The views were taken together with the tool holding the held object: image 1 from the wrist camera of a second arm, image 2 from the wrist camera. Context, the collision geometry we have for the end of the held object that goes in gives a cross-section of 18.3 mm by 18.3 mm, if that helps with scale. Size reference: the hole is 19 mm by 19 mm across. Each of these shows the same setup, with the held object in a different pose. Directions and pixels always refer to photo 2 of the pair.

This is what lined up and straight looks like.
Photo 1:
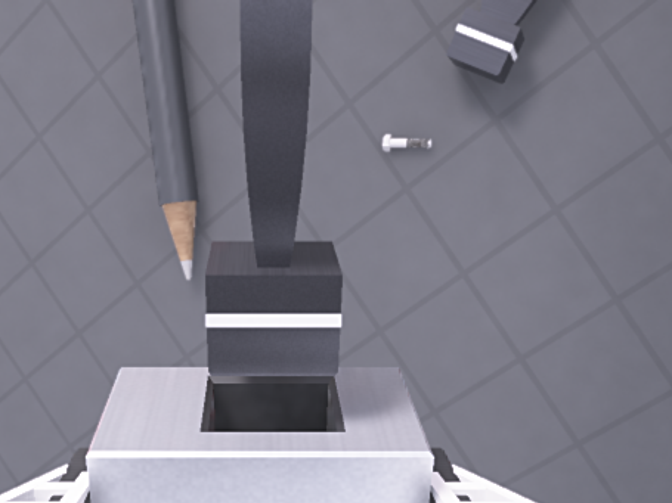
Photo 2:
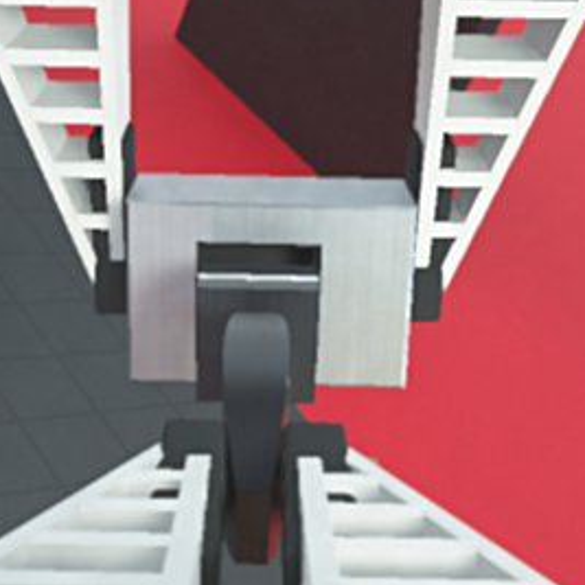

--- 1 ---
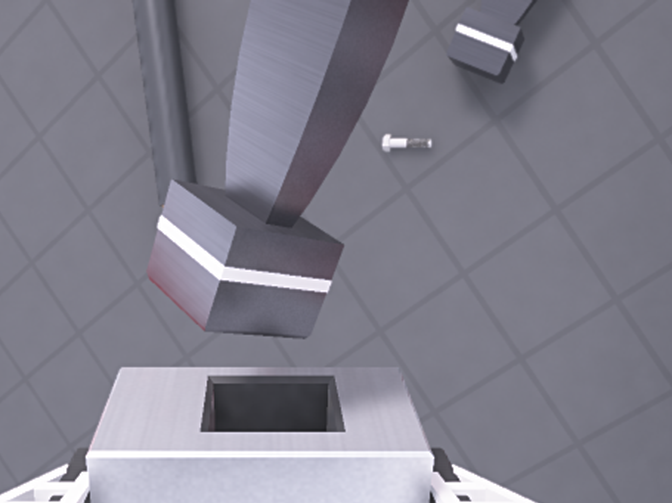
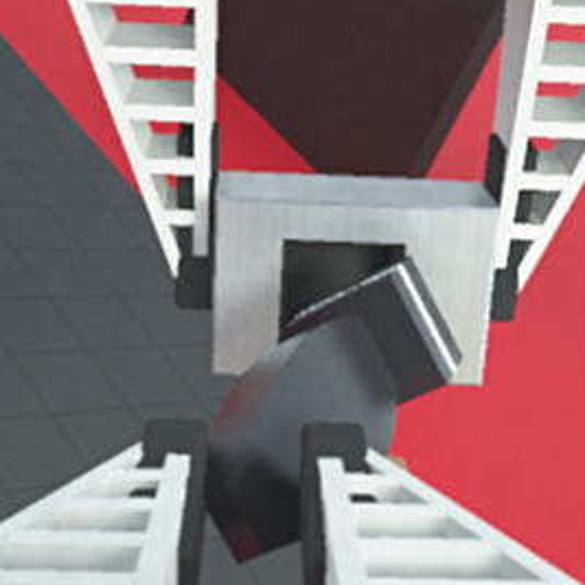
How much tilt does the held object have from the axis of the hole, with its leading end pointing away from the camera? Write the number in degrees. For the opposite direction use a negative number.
+5
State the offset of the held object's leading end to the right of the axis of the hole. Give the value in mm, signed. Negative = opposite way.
+7
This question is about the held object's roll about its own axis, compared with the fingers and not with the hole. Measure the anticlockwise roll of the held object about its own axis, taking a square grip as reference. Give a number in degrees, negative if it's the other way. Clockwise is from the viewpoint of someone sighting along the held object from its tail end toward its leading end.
+32
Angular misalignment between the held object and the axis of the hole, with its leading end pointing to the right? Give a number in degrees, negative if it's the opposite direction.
+17
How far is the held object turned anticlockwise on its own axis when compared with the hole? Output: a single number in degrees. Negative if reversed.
+33
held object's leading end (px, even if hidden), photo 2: (388, 327)
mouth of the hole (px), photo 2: (340, 301)

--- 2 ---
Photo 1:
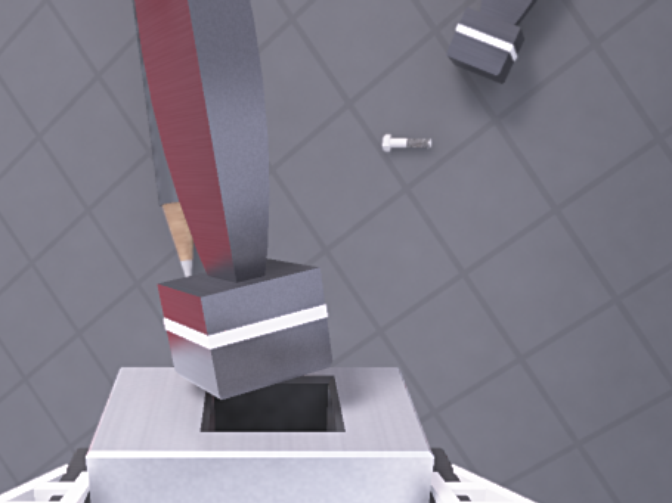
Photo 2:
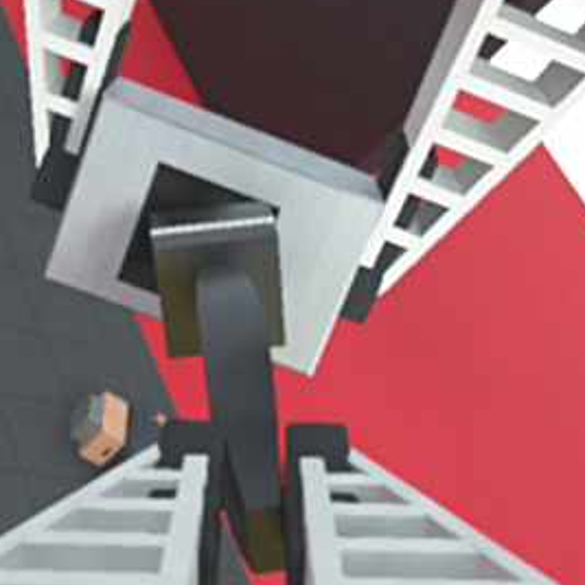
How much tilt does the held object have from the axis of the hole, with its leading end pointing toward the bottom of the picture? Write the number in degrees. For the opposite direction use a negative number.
-9
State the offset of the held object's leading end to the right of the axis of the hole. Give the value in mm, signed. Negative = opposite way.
+3
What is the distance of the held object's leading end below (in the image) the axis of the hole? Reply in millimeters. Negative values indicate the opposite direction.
+1
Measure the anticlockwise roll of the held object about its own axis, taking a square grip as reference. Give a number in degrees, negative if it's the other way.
+5
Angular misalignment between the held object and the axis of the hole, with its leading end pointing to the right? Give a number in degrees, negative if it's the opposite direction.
-6
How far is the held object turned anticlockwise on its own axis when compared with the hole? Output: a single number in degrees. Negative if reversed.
+26
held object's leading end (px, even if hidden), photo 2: (214, 259)
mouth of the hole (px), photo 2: (197, 244)
